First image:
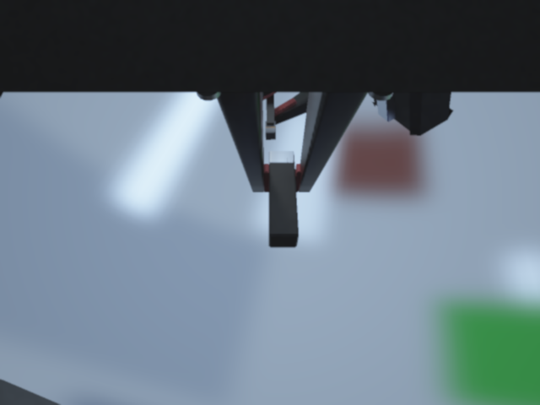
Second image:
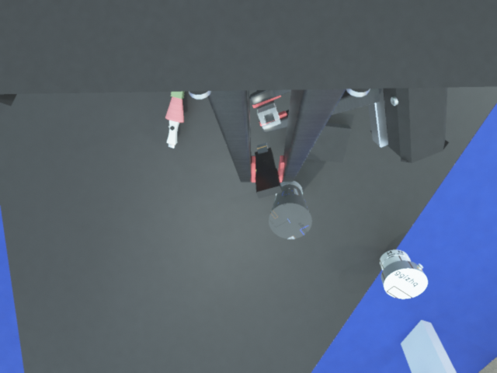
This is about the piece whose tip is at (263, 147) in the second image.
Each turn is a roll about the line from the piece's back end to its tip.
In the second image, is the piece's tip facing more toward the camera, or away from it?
away
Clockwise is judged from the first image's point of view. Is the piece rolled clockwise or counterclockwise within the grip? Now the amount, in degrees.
clockwise, 17.2°
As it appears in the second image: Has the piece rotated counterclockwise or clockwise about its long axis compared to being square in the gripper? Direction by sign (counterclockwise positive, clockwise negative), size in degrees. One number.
17.2
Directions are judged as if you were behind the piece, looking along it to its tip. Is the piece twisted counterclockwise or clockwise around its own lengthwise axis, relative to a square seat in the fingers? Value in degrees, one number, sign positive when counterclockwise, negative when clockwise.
17.2
